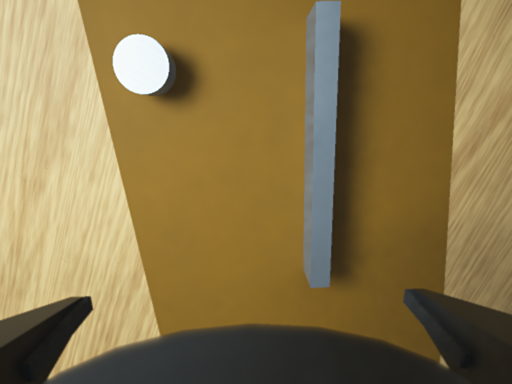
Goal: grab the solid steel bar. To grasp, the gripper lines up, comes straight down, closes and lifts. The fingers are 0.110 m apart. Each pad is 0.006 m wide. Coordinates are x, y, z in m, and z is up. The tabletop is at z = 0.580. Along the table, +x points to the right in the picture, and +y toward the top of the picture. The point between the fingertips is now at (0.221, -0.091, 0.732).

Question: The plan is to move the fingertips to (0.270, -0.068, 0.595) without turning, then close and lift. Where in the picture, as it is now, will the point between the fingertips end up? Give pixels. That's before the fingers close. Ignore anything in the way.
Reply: (309, 168)

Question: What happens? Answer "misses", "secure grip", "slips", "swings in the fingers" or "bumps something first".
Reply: secure grip

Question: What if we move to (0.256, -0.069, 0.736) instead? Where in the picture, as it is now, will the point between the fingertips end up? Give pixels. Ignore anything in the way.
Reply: (358, 245)

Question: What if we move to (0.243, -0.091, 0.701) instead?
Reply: (296, 256)

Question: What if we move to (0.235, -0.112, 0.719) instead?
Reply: (284, 321)
